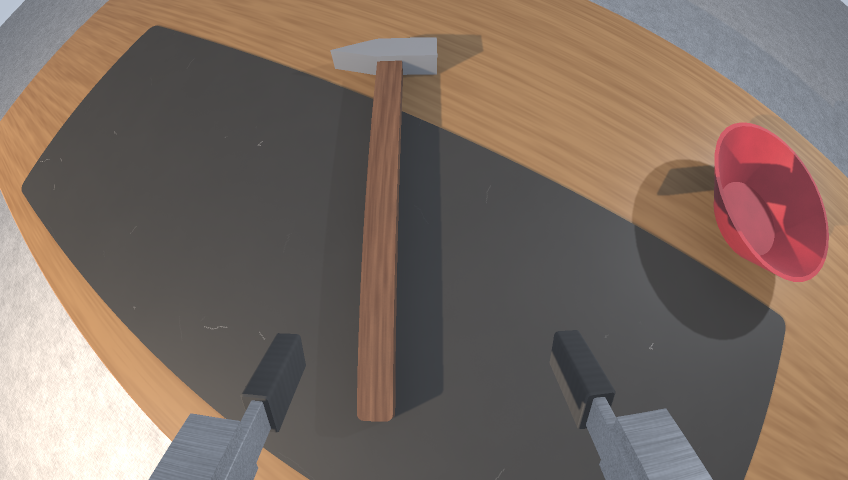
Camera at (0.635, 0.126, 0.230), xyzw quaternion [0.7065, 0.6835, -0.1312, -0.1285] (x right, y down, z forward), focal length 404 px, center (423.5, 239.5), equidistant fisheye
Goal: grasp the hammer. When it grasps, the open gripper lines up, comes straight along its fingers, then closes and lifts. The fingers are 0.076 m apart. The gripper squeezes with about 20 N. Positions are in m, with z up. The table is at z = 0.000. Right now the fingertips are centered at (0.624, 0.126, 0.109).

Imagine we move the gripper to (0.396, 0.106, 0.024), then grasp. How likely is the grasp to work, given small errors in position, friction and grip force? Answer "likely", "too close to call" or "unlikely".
unlikely
